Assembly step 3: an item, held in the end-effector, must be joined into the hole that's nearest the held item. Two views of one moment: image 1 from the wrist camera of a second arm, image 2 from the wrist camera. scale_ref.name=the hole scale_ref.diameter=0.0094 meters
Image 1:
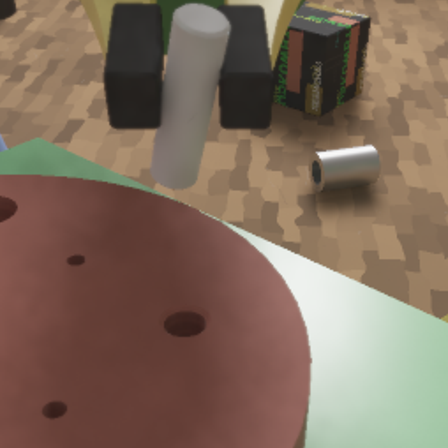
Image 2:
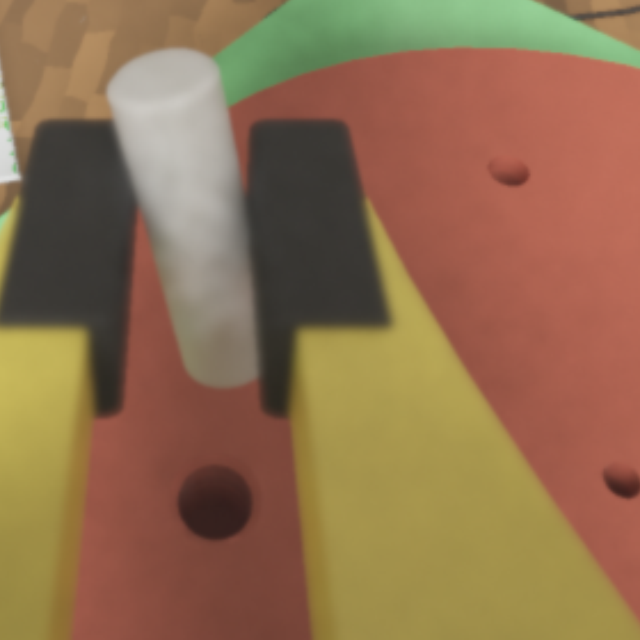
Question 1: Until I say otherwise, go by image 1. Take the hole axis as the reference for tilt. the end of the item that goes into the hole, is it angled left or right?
left
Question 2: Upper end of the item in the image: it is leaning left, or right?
right
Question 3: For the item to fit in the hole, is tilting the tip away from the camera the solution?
No
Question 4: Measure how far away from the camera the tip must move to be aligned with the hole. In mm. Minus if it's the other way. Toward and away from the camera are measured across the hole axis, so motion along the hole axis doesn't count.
0
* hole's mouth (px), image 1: [185, 320]
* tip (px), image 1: [173, 175]
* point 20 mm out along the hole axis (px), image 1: [181, 242]
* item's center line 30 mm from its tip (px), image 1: [200, 27]
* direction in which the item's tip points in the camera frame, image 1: [-0.24, 0.59, 0.77]
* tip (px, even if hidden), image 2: [230, 354]
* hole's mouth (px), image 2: [215, 498]
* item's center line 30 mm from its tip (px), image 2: [165, 92]
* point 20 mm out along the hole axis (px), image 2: [218, 422]
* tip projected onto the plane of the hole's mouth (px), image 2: [222, 500]
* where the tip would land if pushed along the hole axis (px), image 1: [181, 319]
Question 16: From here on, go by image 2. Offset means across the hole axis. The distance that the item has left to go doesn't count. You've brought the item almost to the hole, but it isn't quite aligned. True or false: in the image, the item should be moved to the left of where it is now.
True
